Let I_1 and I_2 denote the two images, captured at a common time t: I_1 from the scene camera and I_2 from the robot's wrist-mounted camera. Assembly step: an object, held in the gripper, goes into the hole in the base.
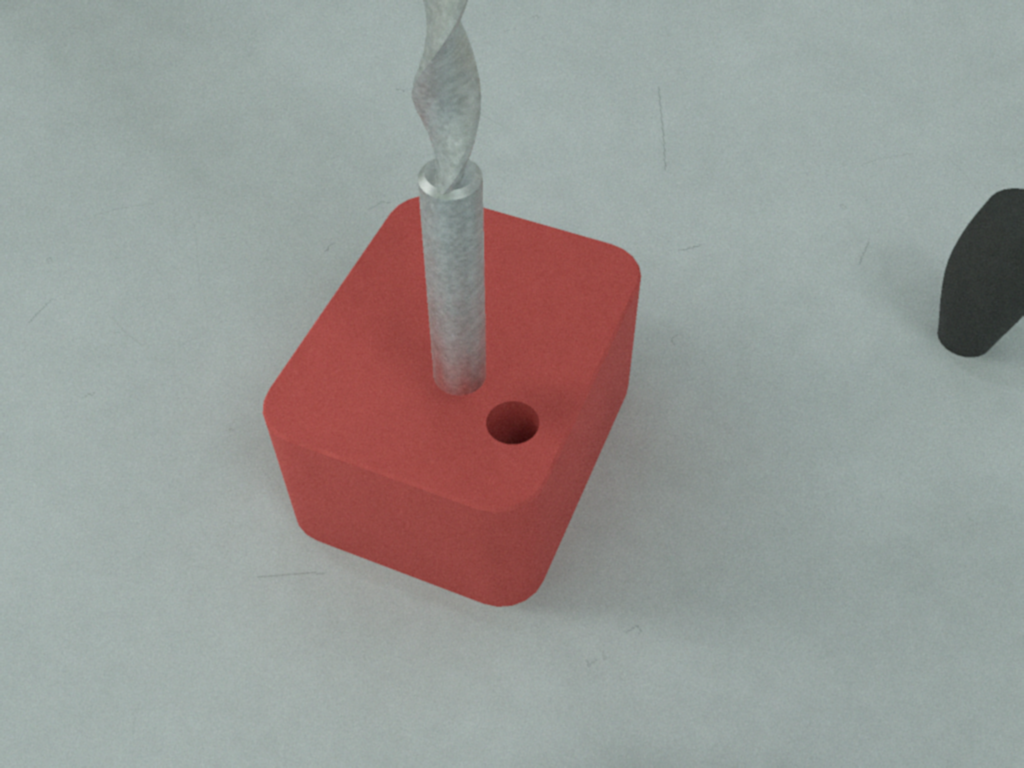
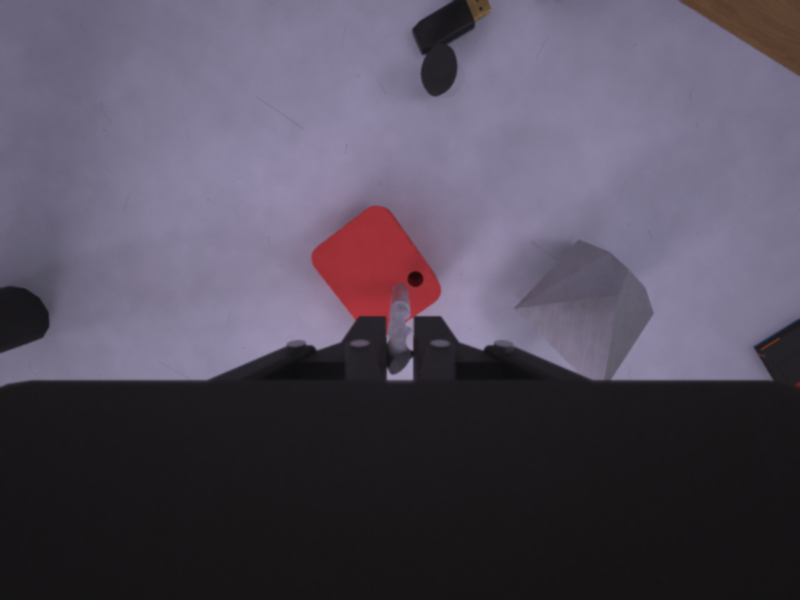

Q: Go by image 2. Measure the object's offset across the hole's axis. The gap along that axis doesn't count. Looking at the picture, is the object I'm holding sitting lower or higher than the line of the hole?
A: lower
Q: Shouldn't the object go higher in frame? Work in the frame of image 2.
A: Yes
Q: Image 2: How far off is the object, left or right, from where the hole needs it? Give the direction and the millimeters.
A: 9.5 mm left
